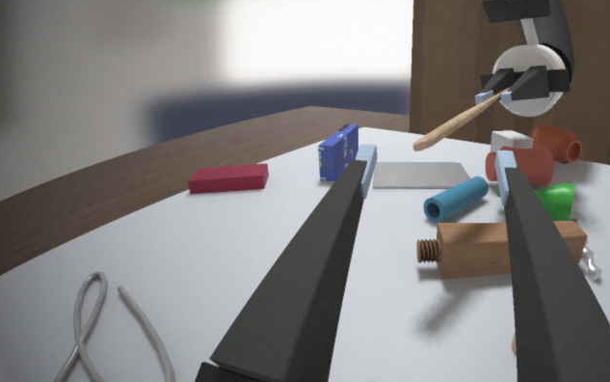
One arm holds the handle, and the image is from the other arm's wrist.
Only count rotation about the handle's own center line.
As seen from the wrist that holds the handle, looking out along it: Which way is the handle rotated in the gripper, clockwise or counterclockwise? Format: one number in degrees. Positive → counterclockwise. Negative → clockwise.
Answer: -19
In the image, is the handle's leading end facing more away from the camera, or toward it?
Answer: Toward
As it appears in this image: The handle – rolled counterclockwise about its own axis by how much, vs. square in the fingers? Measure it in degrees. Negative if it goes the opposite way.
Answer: 19
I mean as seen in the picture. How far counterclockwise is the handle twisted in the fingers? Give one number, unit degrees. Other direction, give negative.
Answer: 19
